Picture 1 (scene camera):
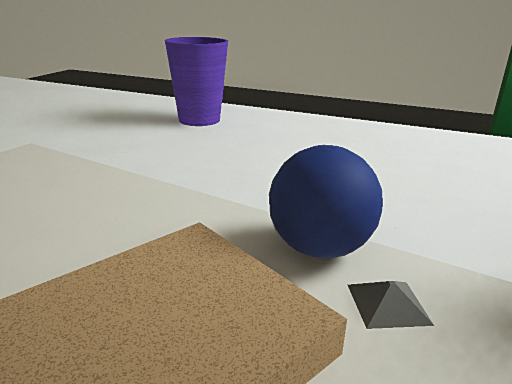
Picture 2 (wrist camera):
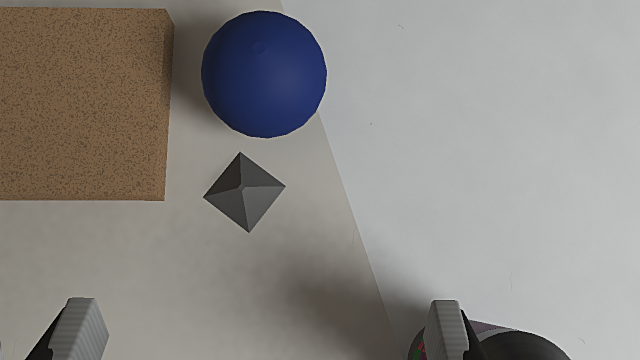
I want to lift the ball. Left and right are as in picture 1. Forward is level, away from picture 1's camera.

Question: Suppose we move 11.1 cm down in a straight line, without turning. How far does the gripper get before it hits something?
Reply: All the way
